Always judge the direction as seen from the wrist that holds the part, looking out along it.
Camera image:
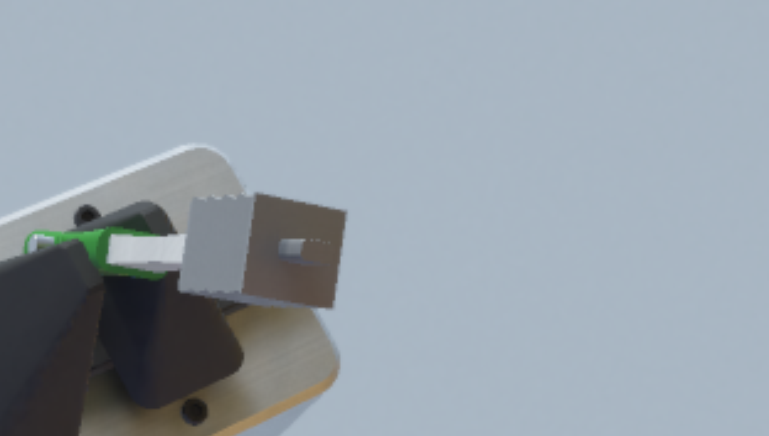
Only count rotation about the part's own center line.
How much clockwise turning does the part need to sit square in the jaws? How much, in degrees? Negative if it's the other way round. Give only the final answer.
31
